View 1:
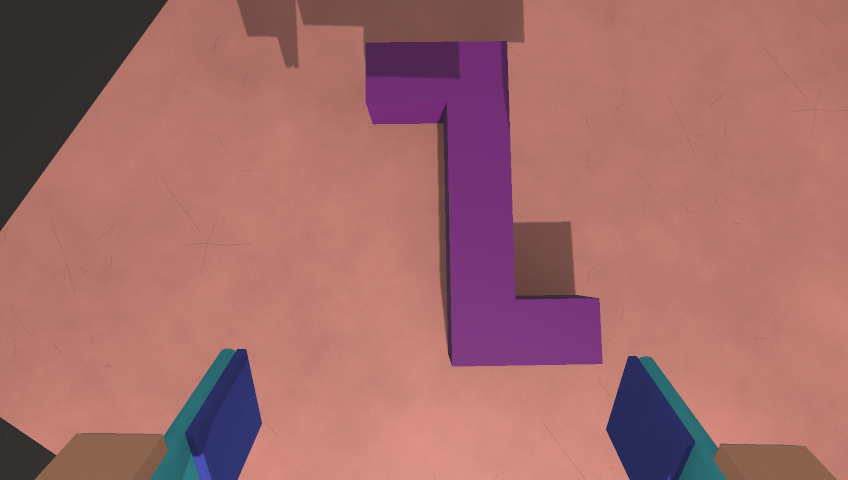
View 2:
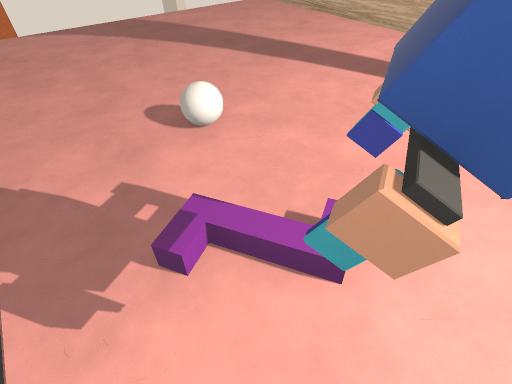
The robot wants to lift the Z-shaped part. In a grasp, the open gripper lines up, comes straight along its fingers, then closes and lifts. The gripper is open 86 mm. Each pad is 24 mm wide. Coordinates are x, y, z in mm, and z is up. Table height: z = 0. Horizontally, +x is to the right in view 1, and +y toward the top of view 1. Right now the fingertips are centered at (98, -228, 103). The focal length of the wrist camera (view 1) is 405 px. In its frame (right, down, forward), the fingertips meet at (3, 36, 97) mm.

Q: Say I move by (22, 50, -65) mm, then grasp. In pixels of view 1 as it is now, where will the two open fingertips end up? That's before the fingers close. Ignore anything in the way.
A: (379, 215) and (588, 220)

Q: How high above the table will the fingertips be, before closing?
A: 38 mm

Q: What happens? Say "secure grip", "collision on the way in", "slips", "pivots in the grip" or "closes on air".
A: closes on air

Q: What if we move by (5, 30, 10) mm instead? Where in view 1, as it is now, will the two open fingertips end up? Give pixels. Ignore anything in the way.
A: (265, 260) and (657, 268)

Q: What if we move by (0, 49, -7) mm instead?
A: (270, 191) and (595, 197)

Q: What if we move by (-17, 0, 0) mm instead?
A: (181, 387) and (542, 393)

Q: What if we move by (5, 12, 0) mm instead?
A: (277, 334) and (634, 341)

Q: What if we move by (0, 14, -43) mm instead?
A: (307, 310) and (554, 315)

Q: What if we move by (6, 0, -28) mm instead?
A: (311, 361) and (591, 366)
